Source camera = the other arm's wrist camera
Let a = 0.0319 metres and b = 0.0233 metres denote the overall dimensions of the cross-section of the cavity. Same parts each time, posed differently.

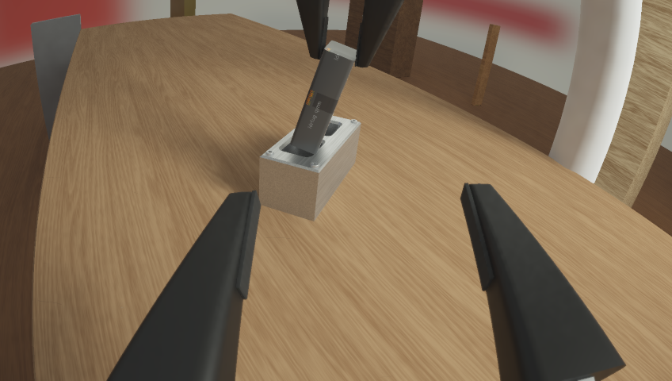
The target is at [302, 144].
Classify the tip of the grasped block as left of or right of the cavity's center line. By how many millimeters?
3.2 mm right

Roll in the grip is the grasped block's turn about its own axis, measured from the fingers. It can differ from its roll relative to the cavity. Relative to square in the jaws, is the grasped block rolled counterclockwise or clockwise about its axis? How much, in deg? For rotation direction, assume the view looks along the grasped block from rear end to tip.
10.6° counterclockwise

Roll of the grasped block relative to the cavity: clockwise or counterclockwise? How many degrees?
10.6° counterclockwise
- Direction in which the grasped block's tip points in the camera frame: [-0.34, 0.73, 0.59]

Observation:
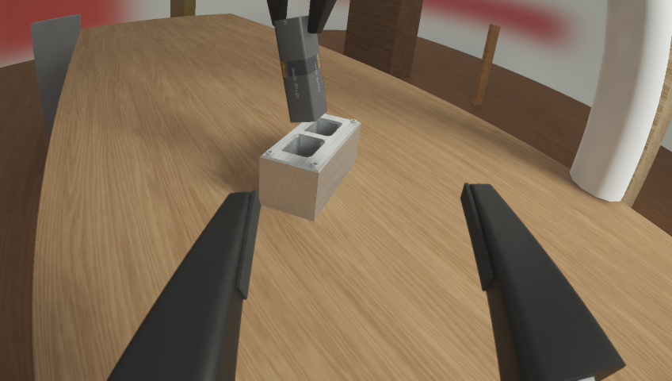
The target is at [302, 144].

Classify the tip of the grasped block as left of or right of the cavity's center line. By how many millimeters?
3.4 mm right

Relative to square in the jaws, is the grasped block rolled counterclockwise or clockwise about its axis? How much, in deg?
17.4° counterclockwise

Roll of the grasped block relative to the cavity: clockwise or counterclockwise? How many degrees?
2.7° counterclockwise
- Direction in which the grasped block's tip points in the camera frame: [0.13, 0.87, 0.47]

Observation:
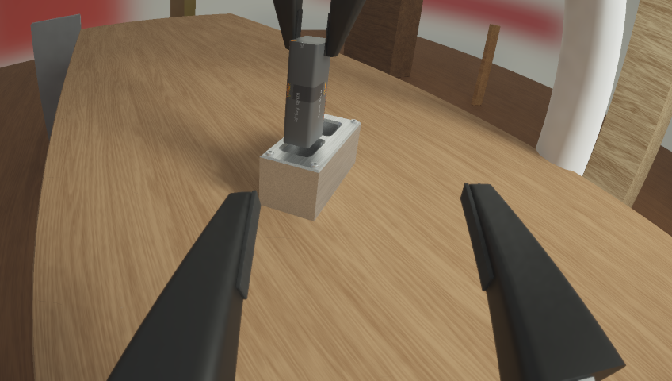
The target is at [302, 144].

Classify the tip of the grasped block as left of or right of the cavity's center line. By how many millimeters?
0.0 mm

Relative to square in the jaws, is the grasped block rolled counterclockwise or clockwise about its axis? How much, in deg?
0.0°

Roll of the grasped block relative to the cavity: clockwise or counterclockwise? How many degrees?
0.0°
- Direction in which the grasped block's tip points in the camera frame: [-0.11, 0.83, 0.54]

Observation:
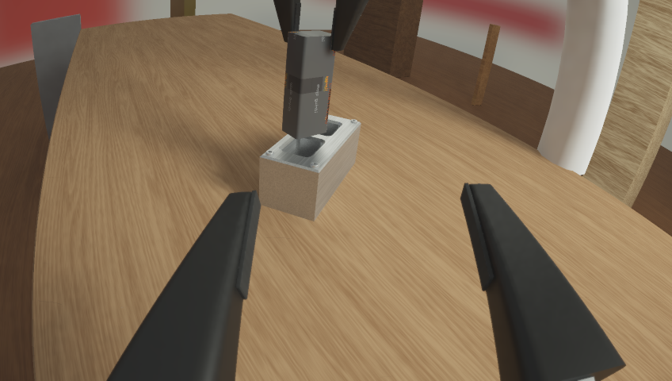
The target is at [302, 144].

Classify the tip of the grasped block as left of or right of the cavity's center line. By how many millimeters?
0.4 mm right

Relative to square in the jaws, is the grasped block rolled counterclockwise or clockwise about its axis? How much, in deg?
28.7° clockwise

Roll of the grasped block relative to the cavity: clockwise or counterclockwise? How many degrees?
29.6° clockwise
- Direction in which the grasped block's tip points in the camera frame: [-0.11, 0.83, 0.54]

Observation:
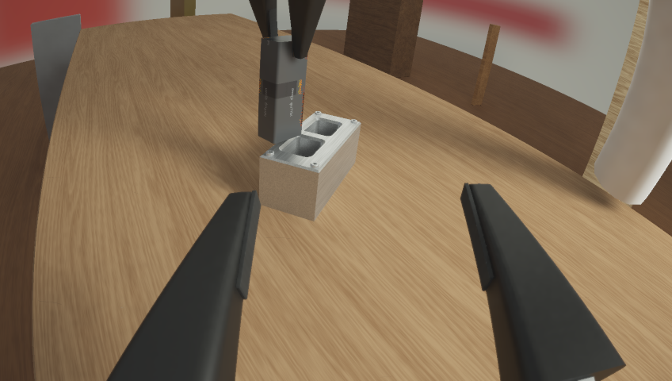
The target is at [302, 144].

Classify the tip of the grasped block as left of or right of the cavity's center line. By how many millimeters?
18.3 mm left

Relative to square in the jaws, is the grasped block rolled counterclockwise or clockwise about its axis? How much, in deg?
0.7° clockwise

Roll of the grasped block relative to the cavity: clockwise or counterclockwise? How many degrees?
21.8° clockwise
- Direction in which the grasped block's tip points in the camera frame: [-0.10, 0.84, 0.53]

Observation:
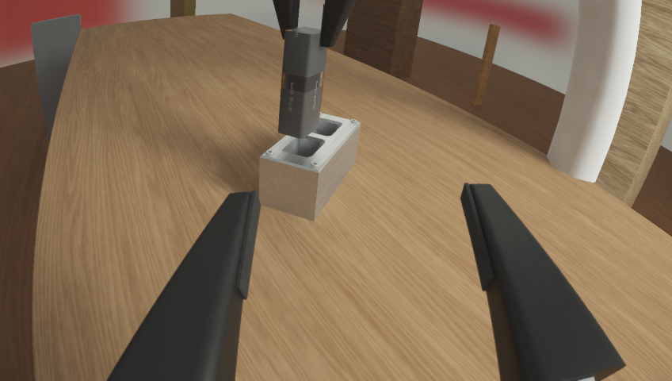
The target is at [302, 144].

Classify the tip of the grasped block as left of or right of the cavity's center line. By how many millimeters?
3.9 mm left

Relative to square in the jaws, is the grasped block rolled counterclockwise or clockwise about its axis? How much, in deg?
0.0°

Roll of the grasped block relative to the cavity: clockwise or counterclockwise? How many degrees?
4.2° clockwise
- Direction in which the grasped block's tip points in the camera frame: [-0.12, 0.84, 0.53]

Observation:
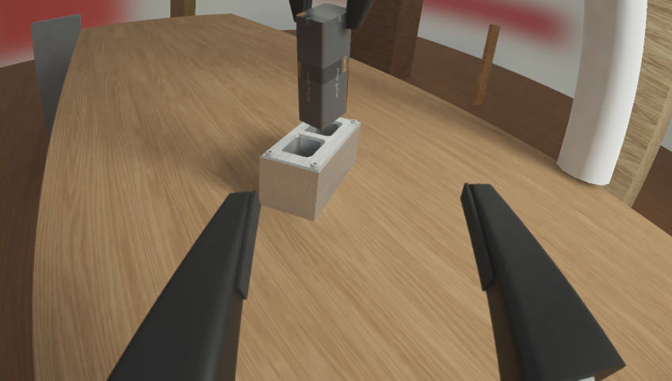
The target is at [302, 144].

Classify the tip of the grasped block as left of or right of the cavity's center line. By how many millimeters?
12.9 mm right

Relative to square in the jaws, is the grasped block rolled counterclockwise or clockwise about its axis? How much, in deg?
16.5° clockwise

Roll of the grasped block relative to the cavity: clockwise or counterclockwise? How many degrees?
15.8° clockwise
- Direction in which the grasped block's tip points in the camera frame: [-0.03, 0.68, 0.74]

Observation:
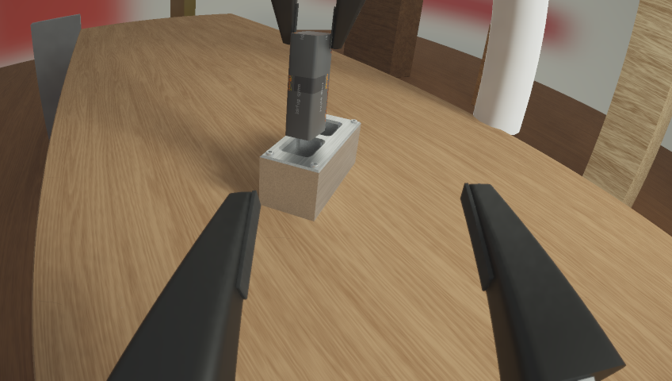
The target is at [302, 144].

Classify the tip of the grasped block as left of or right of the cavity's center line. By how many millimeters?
1.5 mm right

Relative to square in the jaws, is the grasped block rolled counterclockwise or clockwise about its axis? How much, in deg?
20.7° clockwise

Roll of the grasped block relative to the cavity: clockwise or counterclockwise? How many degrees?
2.7° clockwise
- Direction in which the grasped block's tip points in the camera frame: [-0.09, 0.87, 0.49]
